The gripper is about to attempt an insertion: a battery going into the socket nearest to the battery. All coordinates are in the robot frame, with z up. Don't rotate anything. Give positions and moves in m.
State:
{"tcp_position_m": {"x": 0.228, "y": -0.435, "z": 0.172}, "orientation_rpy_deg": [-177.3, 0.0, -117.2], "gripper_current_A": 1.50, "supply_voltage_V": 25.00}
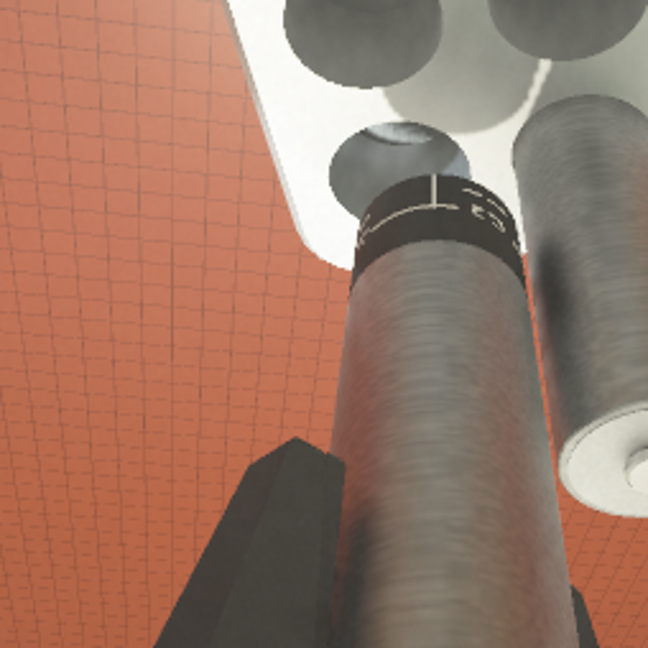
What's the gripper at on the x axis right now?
0.228

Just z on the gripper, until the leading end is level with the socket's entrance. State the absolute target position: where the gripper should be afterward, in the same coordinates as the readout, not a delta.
{"x": 0.228, "y": -0.435, "z": 0.152}

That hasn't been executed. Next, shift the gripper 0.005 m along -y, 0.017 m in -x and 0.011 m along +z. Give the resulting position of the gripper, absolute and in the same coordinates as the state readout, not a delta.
{"x": 0.211, "y": -0.440, "z": 0.183}
